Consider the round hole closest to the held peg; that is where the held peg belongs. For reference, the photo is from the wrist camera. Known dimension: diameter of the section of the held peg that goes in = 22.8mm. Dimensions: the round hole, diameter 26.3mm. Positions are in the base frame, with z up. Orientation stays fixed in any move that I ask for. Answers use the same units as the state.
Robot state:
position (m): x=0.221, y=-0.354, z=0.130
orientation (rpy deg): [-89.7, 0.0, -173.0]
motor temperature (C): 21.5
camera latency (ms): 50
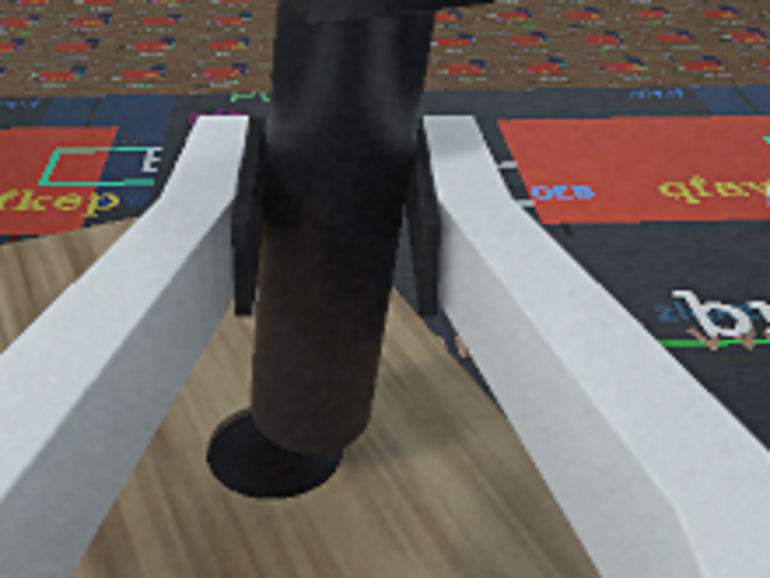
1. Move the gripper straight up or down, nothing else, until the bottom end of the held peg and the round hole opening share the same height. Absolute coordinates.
x=0.221, y=-0.354, z=0.119
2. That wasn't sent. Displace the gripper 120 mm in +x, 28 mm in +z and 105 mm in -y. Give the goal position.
x=0.341, y=-0.459, z=0.158
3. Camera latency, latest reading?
50 ms
